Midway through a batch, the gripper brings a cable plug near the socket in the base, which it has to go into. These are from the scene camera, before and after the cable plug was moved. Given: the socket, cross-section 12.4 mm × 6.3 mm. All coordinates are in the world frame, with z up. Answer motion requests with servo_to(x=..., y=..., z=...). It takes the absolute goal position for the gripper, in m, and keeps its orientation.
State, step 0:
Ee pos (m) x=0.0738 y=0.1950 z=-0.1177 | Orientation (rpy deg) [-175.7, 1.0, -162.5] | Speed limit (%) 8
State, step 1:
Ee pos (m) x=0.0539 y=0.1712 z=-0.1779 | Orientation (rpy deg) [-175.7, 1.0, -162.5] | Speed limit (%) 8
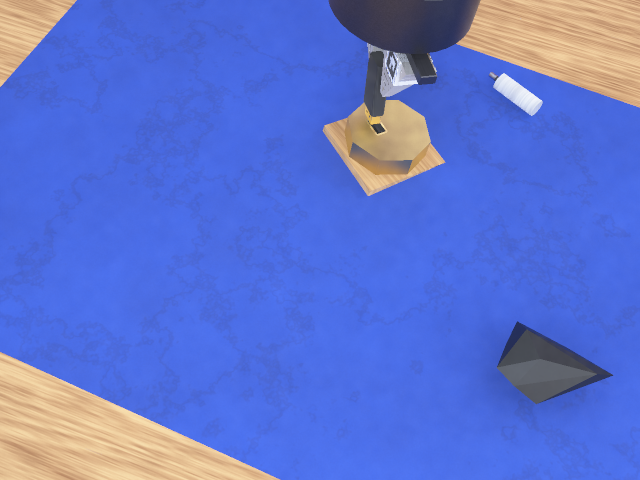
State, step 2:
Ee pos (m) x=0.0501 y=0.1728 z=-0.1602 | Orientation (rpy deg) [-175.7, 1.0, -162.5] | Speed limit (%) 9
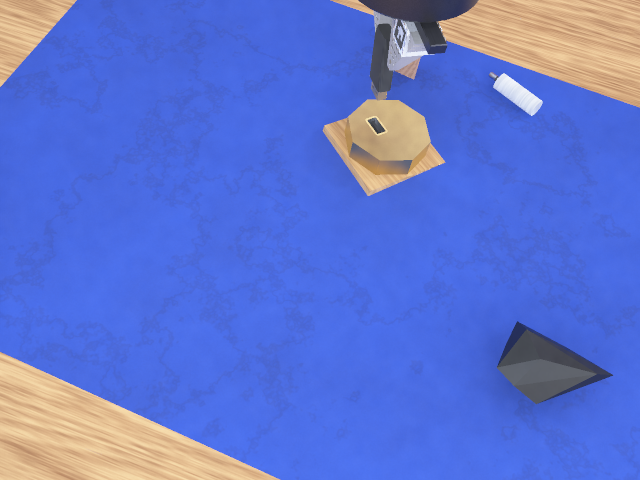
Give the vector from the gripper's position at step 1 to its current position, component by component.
x=-0.0038 y=0.0016 z=0.0177

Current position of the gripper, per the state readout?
x=0.0501 y=0.1728 z=-0.1602
